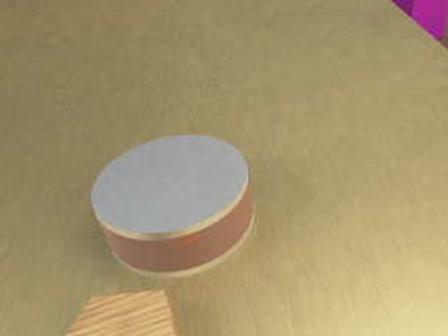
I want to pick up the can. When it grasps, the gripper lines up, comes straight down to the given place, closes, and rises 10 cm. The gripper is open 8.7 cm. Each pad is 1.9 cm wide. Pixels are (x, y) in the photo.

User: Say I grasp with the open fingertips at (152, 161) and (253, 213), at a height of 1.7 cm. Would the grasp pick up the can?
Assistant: Yes.
